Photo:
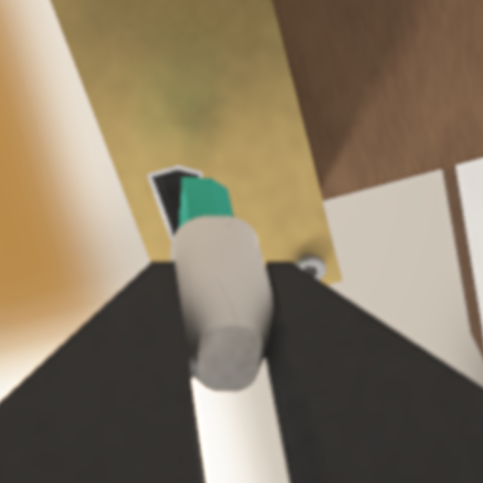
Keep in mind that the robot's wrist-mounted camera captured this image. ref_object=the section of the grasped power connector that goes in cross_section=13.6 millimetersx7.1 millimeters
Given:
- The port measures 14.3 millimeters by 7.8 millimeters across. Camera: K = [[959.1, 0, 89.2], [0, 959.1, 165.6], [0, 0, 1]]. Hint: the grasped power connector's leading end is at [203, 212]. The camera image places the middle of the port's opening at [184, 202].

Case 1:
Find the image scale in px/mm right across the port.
5.8

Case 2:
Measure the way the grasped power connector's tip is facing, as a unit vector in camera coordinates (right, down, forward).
[0.00, -0.53, 0.85]

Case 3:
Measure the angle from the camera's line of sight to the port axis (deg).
35°

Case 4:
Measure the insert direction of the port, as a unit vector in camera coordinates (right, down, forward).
[0.00, -0.53, 0.85]

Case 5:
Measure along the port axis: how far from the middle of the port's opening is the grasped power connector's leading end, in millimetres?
14 mm

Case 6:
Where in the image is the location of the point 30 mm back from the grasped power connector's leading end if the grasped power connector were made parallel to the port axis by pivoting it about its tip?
[226, 343]

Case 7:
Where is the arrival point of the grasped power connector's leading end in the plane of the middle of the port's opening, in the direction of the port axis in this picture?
[194, 165]

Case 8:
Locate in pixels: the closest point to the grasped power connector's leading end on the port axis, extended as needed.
[191, 251]

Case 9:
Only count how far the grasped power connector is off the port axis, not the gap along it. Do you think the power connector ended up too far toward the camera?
Yes

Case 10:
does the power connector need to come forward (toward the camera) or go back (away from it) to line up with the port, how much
back, 7 mm

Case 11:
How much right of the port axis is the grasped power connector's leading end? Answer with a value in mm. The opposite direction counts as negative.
+3

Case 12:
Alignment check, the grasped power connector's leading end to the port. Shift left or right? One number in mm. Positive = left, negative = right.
+3

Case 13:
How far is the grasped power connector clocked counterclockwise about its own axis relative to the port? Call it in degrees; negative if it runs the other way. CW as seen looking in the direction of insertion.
-19
